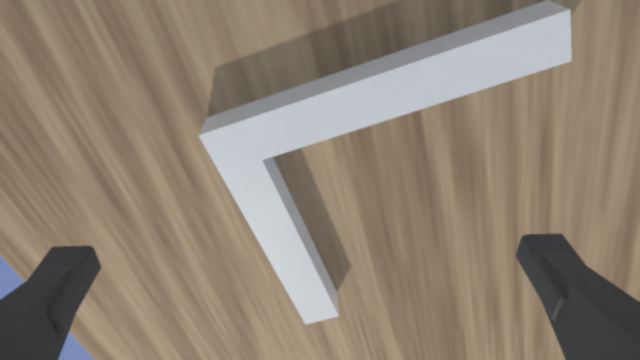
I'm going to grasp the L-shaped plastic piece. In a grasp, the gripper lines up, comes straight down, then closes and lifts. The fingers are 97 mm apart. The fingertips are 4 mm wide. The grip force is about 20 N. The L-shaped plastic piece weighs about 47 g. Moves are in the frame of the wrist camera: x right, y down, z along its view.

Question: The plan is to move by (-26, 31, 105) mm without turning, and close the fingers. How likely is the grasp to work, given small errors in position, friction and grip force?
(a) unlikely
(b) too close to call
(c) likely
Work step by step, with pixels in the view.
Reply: Open fingertips: (157, 282) and (361, 277)
Their height above the table: 3 mm
Way in: clear.
The fingers overlap it by 11 mm from their tips.
Width at the pads: 16 mm
Once gripped, the pads press on it about 5° from head-on.
Weight: about 47 g
Center of mass: (333, 163), 67 mm horizontally from the middle of where it's gripped
The pads can hold that.
Answer: c

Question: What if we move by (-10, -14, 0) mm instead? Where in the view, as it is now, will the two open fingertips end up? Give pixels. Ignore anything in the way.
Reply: (55, 194) and (475, 184)

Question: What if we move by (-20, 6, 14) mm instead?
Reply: (51, 270) and (419, 261)
